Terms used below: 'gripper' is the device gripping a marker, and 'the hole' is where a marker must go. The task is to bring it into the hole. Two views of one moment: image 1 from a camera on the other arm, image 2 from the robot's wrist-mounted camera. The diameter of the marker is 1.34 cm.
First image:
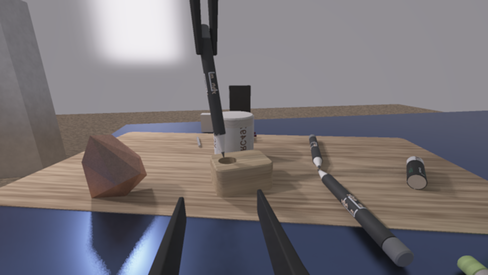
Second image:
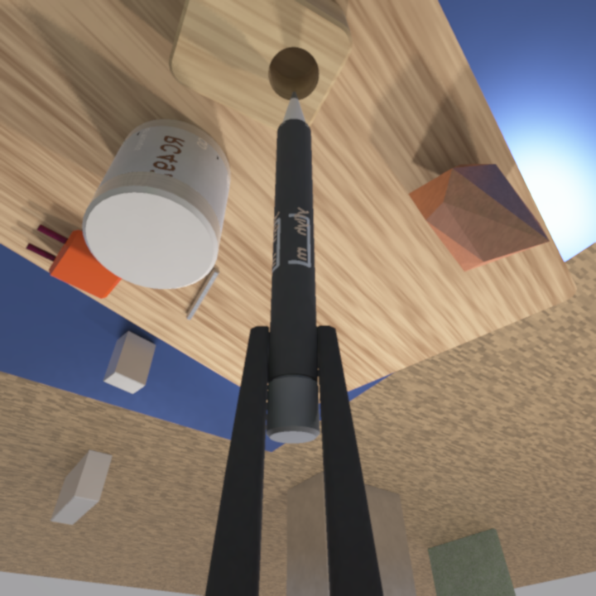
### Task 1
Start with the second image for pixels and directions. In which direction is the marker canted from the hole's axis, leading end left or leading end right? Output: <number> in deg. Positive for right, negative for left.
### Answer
1

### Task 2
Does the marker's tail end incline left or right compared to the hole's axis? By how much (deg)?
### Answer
1 degree left

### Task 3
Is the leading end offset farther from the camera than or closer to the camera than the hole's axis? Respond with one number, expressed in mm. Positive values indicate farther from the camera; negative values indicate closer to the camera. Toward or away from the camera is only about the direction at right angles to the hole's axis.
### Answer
6.4

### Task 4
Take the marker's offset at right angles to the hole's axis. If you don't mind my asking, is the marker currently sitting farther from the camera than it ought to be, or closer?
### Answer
farther

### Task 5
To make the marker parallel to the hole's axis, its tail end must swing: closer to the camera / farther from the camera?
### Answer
Closer

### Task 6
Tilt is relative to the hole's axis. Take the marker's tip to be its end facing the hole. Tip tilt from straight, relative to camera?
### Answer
12° toward the camera.
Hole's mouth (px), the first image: [227, 160]
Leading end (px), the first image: [223, 157]
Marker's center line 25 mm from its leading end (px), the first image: [220, 135]
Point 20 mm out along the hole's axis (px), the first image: [227, 143]
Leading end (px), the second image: [294, 92]
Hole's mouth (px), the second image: [293, 74]
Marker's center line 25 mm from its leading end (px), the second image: [294, 131]
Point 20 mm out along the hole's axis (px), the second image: [293, 94]
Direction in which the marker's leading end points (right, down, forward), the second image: [0.00, -0.85, 0.53]
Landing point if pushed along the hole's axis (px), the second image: [294, 90]
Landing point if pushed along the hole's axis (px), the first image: [223, 159]
